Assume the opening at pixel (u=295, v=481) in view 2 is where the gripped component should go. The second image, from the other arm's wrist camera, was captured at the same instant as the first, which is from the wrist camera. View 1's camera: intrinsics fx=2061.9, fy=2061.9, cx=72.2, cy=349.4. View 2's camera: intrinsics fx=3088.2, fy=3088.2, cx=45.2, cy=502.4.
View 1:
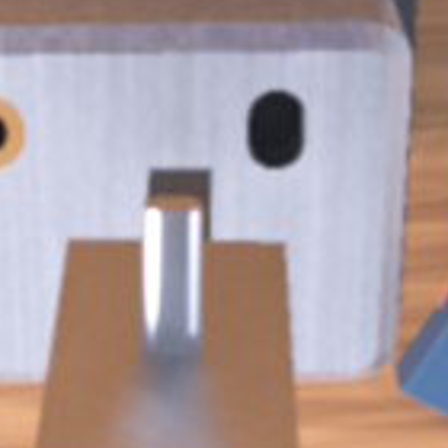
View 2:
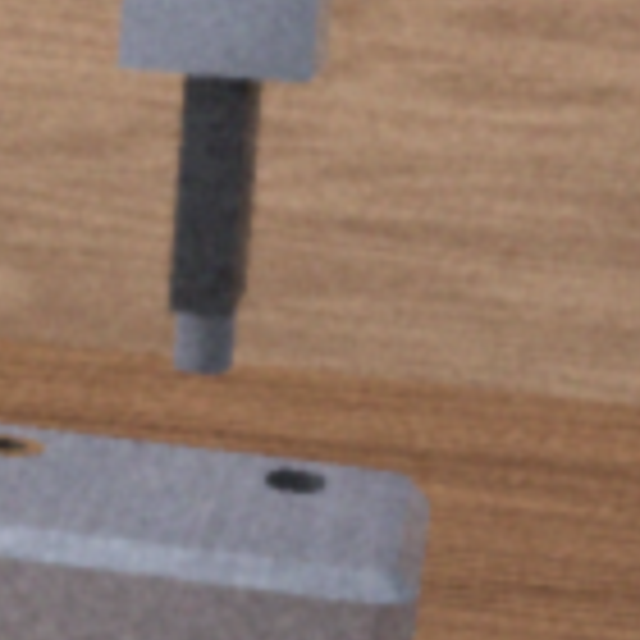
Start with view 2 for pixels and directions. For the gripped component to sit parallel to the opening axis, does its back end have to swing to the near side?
yes
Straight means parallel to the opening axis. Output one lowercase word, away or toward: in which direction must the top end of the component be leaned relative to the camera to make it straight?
toward
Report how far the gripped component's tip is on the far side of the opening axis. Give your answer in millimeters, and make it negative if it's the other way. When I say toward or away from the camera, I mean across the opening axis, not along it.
-3.7
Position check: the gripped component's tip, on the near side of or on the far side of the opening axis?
near side
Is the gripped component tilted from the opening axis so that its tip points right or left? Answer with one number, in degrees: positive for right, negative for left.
2
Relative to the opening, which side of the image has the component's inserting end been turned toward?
Right
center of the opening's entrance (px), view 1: (276, 130)
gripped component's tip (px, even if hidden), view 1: (180, 223)
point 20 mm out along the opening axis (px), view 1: (291, 225)
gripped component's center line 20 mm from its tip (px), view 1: (175, 322)
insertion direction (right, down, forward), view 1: [0.03, -0.45, 0.89]
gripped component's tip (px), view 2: (203, 366)
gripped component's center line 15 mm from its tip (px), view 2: (216, 181)
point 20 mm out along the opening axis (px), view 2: (321, 244)
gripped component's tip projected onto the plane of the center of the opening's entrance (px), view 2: (191, 482)
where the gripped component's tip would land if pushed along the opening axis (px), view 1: (178, 177)
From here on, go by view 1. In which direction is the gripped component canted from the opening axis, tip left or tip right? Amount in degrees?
1 degree right
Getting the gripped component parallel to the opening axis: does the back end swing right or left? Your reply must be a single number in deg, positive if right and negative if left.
1
